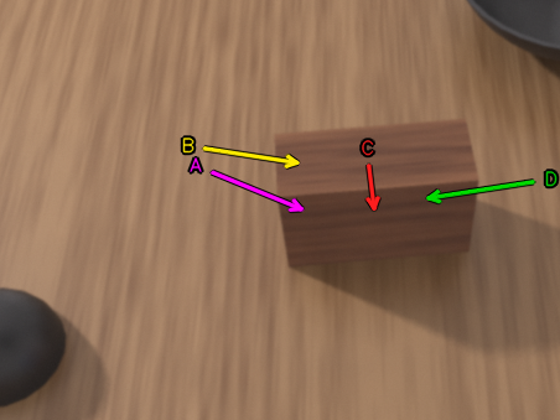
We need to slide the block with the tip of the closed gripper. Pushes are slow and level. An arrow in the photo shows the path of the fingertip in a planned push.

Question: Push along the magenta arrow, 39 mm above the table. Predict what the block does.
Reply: It slides, and turns counterclockwise by about 15° (seen from above).
